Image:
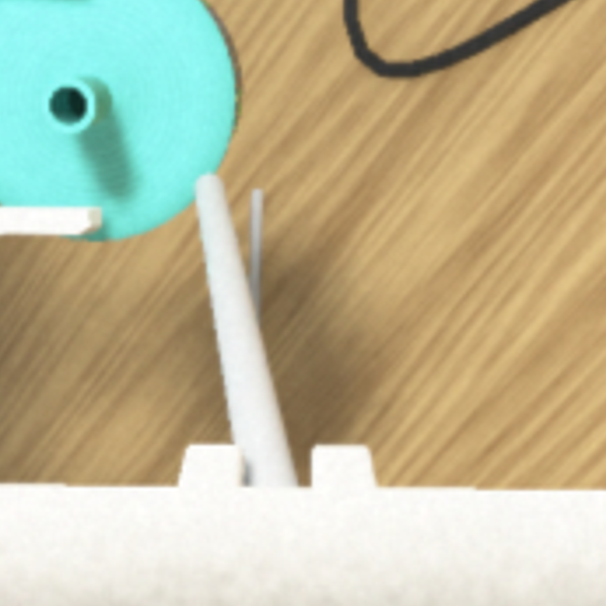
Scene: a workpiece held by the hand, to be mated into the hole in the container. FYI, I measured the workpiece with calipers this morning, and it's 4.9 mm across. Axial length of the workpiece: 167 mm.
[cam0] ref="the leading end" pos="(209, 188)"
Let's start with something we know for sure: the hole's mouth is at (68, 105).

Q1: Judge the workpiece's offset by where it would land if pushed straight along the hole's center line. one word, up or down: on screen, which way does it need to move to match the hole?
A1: up
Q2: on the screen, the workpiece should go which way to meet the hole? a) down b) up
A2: b
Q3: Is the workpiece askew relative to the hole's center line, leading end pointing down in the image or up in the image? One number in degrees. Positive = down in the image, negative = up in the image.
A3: -5.5
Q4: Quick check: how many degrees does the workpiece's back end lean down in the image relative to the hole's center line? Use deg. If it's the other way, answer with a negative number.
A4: 5.5
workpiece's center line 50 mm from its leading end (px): (222, 253)
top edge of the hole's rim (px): (67, 85)
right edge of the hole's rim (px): (88, 105)
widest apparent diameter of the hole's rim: 41 px
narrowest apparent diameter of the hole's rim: 39 px
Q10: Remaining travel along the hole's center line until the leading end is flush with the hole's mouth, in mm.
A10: Hard to tell from nearly end-on: roughly 25 to 58 mm. A side view would help.
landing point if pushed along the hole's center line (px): (216, 175)
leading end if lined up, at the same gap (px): (46, 111)
